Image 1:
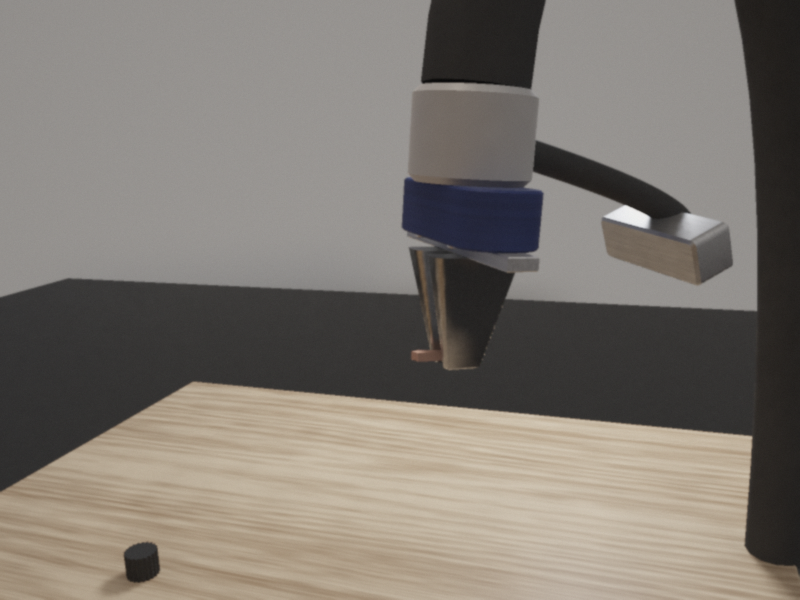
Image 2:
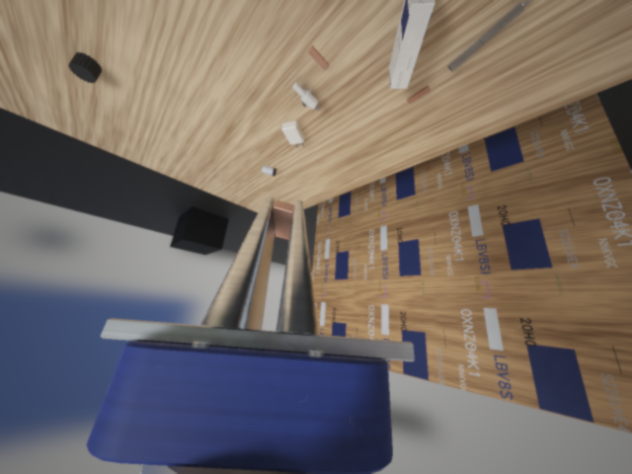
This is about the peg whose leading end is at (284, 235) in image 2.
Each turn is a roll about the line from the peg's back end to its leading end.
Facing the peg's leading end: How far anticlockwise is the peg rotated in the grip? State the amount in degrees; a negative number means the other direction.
9
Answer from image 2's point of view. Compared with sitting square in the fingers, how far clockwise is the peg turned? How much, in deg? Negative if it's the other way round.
9
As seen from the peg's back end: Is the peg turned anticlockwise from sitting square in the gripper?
No
